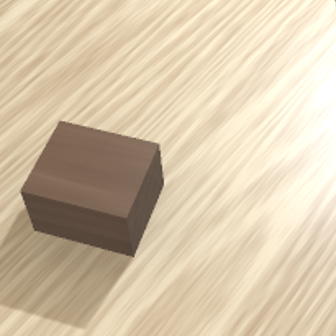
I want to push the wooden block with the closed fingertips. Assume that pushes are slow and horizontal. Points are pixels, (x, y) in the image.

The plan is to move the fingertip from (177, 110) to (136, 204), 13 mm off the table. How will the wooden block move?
It slides, and turns clockwise by about 45° (seen from above).
